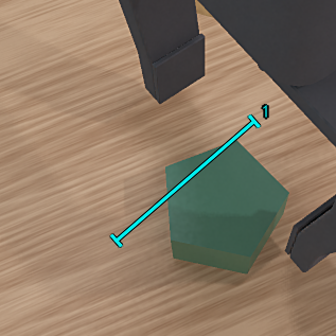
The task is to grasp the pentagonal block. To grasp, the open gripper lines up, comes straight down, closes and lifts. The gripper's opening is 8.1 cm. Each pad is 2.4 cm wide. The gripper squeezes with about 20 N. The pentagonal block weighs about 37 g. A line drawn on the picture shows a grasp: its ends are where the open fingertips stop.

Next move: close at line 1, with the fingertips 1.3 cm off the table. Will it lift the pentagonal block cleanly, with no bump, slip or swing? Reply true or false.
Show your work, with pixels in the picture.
Open fingertips: (116, 240) and (254, 121)
Way in: clear.
The fingers overlap it by 0.9 cm from their tips.
Width at the pads: 4.4 cm
Once gripped, the pads press on it about 20° from head-on.
Weight: about 37 g
Center of mass: (221, 209), 1.7 cm horizontally from the middle of where it's gripped
The pads can hold that.
Answer: true
